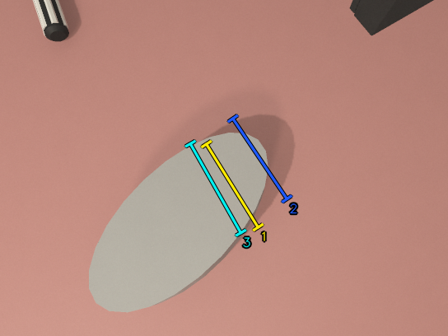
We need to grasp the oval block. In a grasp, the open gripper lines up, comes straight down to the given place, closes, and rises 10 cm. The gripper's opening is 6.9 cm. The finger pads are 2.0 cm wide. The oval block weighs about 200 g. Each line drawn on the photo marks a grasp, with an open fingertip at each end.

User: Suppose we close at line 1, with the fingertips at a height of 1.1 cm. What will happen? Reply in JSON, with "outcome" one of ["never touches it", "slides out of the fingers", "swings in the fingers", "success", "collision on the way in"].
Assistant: {"outcome": "success"}
